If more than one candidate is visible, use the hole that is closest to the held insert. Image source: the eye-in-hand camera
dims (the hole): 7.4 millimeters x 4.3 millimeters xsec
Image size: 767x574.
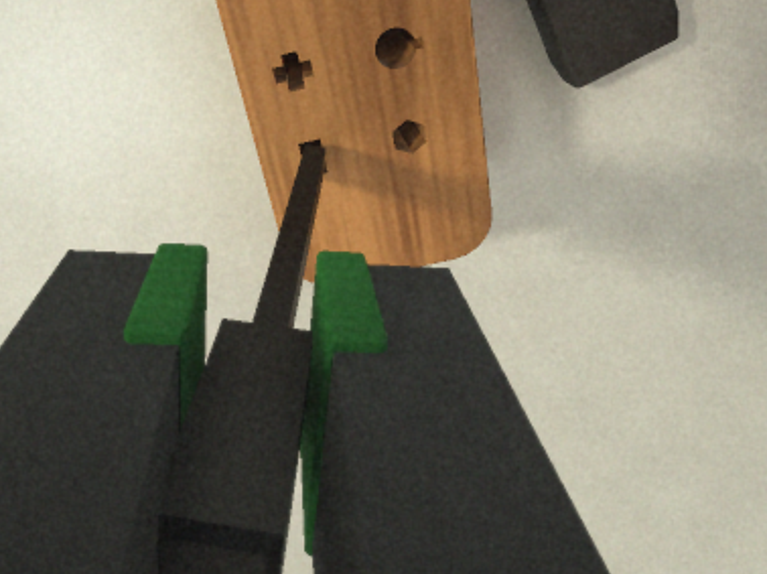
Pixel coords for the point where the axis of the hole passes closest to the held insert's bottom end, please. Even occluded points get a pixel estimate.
(313, 161)

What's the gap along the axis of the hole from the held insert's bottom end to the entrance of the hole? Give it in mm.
1.7 mm

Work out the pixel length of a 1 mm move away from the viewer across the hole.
4.7

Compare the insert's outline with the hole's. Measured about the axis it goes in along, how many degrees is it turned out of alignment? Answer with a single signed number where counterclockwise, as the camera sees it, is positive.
-17 degrees

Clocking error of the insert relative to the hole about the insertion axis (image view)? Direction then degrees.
CW 17 deg

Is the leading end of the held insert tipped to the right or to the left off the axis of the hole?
Right

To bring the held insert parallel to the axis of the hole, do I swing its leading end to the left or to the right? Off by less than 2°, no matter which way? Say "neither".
Left

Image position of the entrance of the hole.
(313, 158)

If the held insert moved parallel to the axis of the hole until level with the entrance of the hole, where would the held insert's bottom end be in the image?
(313, 158)

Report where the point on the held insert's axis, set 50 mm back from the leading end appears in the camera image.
(272, 333)

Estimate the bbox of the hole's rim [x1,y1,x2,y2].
[298, 138, 327, 177]

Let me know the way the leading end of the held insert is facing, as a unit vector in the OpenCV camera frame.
[0.12, -0.40, 0.91]

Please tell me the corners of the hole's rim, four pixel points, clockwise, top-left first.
(298, 143), (320, 138), (327, 172), (306, 177)

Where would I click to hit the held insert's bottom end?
(314, 161)
